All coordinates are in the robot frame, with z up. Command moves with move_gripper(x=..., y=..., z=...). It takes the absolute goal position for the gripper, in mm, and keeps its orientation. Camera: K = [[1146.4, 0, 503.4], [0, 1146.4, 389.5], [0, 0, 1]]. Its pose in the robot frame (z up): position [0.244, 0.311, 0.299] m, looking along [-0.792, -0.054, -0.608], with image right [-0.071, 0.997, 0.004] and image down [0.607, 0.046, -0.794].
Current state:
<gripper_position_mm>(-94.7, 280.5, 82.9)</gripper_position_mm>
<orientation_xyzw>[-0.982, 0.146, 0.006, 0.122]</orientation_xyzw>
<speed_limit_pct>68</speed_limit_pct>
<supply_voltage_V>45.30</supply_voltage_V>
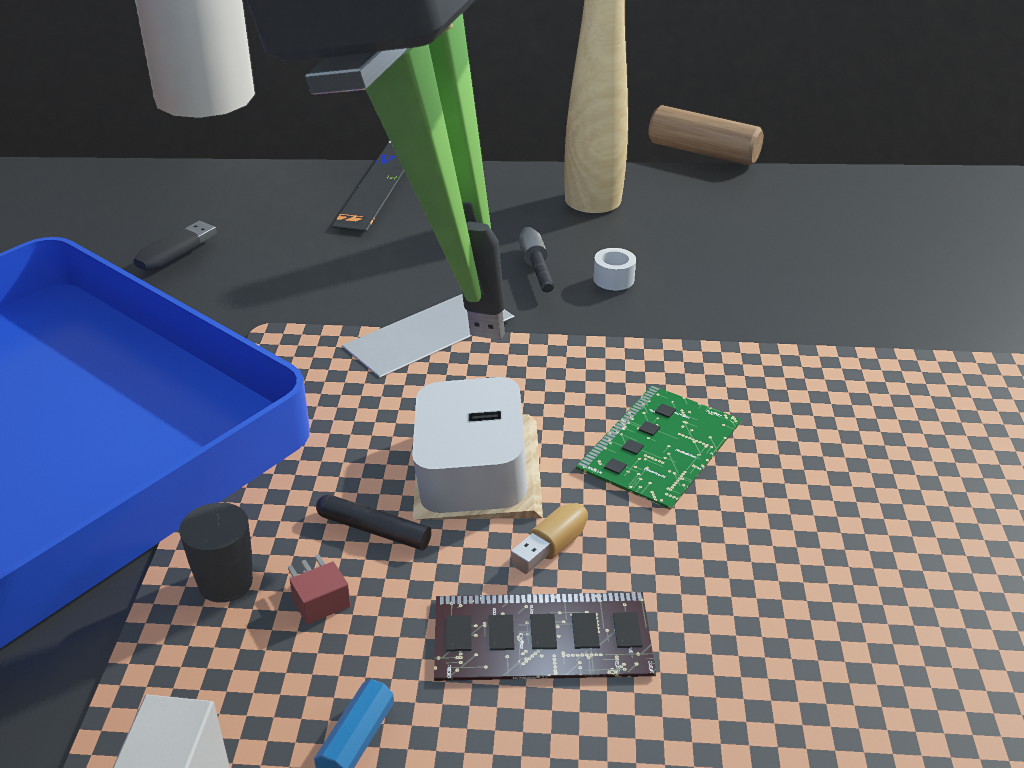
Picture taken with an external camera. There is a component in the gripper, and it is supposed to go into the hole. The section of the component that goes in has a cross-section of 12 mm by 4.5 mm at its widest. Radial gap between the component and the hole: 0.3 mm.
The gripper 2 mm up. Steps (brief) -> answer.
Now at (-94.7, 280.5, 82.9)
Move by (0.0, 0.0, 2.0)
x: -94.7 + 0.0 = -94.7
y: 280.5 + 0.0 = 280.5
z: 82.9 + 2.0 = 84.9
Final answer: move_gripper(x=-94.7, y=280.5, z=84.9)
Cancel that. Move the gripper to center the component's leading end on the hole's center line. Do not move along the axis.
move_gripper(x=-94.6, y=275.9, z=82.5)
